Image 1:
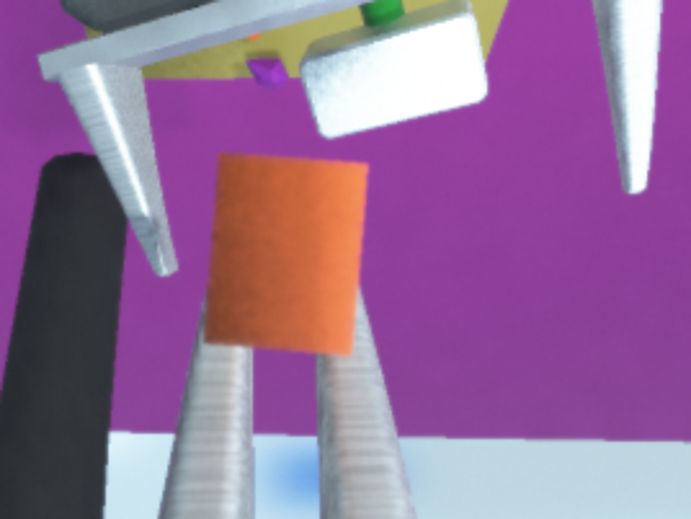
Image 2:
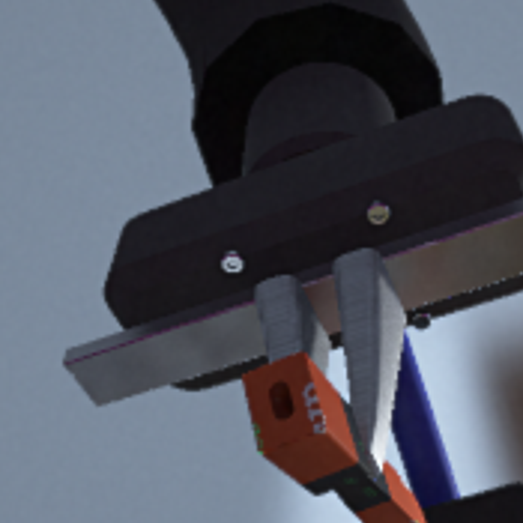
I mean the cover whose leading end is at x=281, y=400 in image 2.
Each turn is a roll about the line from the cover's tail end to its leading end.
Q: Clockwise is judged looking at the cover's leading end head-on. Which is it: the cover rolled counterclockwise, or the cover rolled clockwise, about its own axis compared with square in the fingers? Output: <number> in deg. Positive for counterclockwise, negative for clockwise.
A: 5.6
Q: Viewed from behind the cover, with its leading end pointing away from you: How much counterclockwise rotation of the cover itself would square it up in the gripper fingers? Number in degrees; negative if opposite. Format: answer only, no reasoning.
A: 5.6
